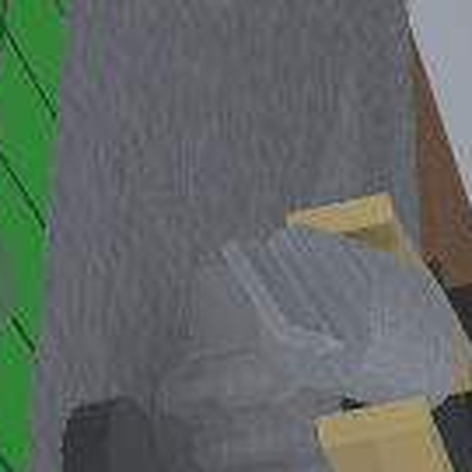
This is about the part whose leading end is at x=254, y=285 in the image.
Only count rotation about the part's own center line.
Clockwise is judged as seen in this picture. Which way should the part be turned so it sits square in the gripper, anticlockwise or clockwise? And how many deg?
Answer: clockwise, 26 deg
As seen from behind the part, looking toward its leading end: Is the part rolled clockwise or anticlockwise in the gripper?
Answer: clockwise
